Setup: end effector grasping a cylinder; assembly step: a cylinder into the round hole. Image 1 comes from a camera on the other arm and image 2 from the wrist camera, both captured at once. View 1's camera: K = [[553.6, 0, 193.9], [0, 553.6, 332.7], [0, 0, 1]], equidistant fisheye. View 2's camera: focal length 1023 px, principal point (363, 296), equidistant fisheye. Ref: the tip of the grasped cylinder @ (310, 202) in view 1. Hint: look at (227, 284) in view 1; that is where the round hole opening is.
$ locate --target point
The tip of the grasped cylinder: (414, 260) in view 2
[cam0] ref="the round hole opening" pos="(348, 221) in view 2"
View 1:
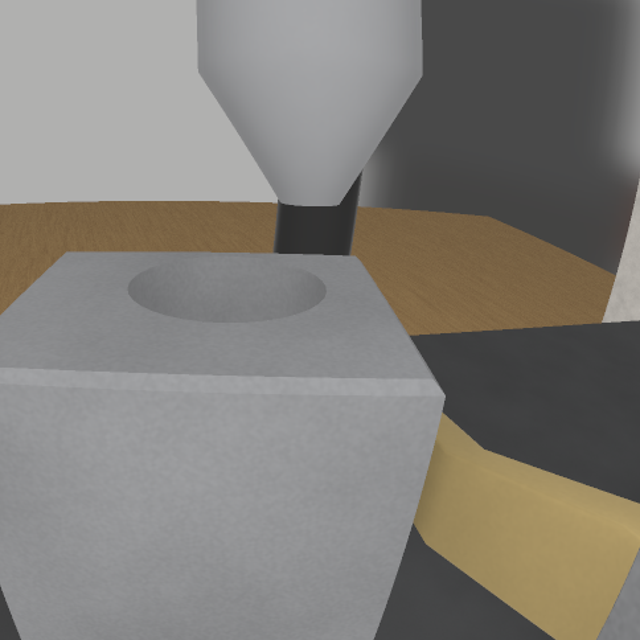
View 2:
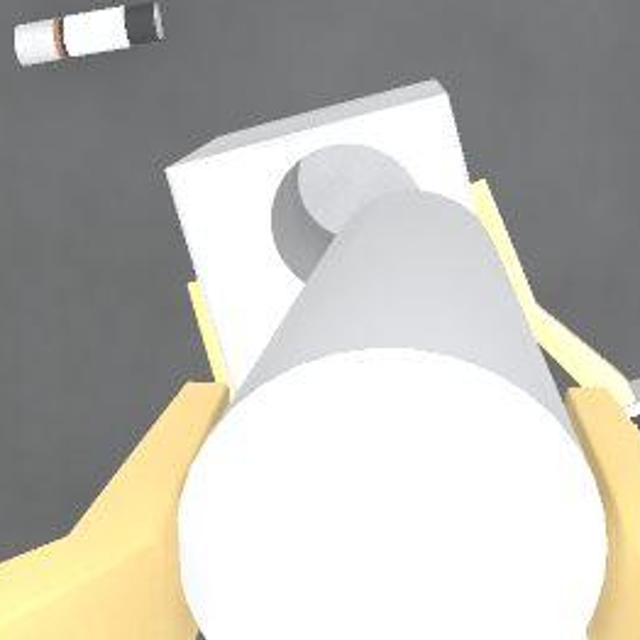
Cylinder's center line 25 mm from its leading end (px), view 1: (309, 24)
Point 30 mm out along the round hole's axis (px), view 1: (227, 93)
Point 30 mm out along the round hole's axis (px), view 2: (340, 252)
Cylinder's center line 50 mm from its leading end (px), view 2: (410, 317)
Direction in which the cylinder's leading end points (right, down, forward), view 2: [0.06, -0.20, 0.98]
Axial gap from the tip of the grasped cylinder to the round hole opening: 15 mm
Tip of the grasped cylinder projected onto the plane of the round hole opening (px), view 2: (413, 244)
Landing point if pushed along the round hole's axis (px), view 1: (304, 303)

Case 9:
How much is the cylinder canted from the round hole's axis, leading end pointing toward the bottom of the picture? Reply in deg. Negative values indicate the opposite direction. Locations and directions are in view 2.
3

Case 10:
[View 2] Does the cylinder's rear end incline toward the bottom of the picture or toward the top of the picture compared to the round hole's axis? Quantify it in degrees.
Up, 3 degrees

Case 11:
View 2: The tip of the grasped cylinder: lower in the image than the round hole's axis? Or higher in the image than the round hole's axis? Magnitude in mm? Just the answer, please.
Lower, 5 mm

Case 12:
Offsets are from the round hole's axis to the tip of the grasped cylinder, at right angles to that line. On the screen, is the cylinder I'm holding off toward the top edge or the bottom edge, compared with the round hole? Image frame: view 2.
bottom

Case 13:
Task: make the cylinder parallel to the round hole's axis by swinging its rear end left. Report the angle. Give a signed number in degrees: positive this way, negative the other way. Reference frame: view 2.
-2

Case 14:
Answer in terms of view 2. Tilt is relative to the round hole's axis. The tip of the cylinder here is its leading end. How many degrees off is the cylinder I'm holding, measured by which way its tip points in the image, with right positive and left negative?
2°
